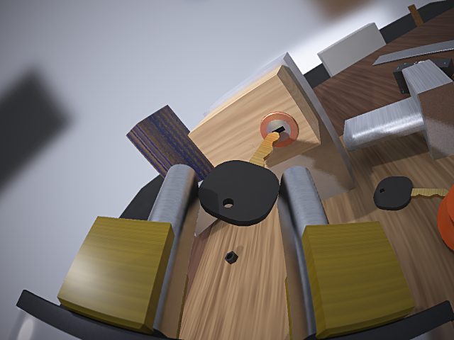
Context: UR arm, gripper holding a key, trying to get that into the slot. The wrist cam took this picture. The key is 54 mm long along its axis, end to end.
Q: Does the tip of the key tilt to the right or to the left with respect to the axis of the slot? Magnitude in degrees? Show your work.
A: Tip at (276, 134)
50 mm back along its center line: (226, 209)
If it were straight, that would be at (255, 206)
The difference has a component of 28.9 px to the left
At about 3.06 px/mm, that's 28.9 / 3.06 = 9.4 mm
Its back end leans asin(9.4 / 50) = 11° that way, so its tip points to the right
=> 11° right
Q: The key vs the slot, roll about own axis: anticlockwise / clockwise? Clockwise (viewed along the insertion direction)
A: clockwise
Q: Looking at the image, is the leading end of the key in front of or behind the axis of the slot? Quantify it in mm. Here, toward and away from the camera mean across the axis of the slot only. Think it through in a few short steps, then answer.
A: Tip at (276, 134), slot at (278, 130)
Gap along the axis ≈ 3.5 mm
Pushed straight in, it lands at (277, 131)
Its miss has a component of 0.7 px away from the viewer
Scale that way ≈ 1.77 px/mm
Offset = 0.7 / 1.77 = 0.4 mm
=> 0.4 mm behind
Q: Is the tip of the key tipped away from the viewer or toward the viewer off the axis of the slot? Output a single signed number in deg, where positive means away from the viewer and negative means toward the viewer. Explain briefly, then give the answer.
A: Tip at (276, 134)
50 mm back along its center line: (226, 209)
If it were straight, that would be at (255, 206)
The difference has a component of 14.9 px away from the viewer
At about 2.06 px/mm, that's 14.9 / 2.06 = 7.2 mm
Its back end leans asin(7.2 / 50) = 8° that way, so its tip points toward the viewer
=> -8
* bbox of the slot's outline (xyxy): [271, 125, 285, 135]
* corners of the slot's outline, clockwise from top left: (271, 131), (282, 125), (285, 129), (274, 135)
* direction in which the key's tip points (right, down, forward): [0.49, -0.62, 0.61]
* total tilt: 14°
